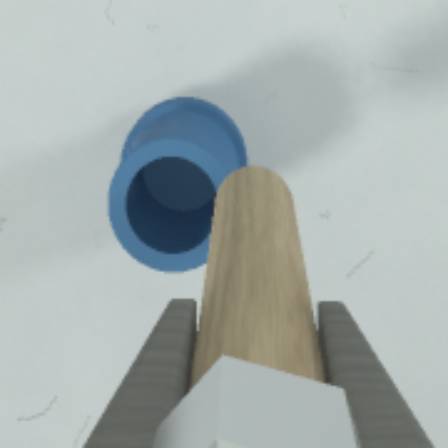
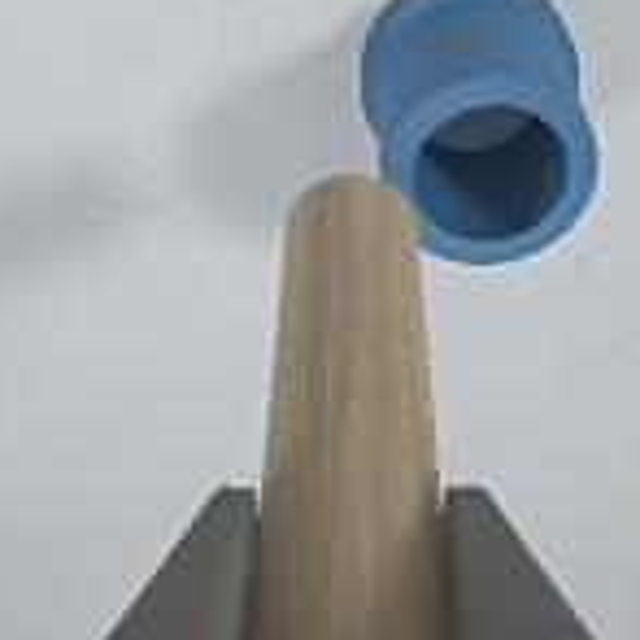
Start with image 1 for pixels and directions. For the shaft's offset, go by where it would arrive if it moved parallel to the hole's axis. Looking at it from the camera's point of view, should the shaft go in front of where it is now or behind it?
behind
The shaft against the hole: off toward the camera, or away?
toward the camera
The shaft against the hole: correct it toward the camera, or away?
away
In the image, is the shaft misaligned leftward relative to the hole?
No
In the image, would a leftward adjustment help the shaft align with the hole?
Yes
